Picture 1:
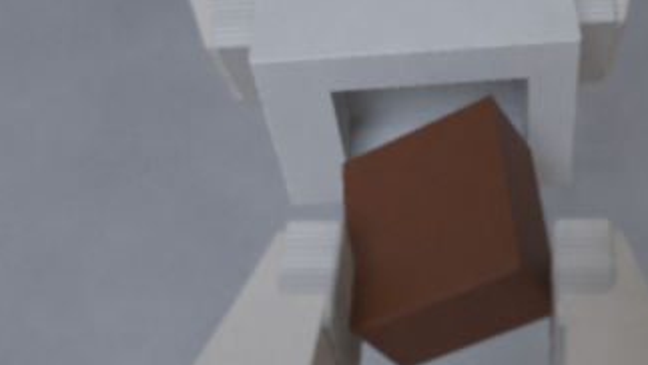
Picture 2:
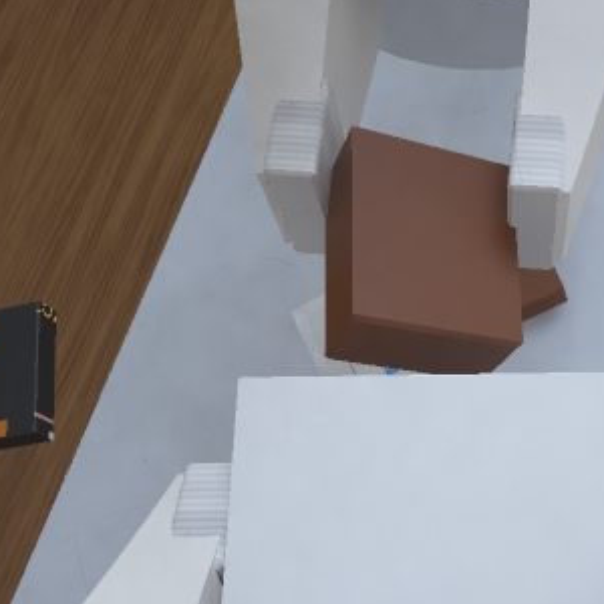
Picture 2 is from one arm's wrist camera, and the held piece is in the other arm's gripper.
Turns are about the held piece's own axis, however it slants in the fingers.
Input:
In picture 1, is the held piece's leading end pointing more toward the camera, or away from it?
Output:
Away

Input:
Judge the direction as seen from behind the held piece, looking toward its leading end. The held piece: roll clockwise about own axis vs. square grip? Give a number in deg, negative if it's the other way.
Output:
-25.7

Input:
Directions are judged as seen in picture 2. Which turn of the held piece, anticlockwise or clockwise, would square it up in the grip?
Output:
Anticlockwise
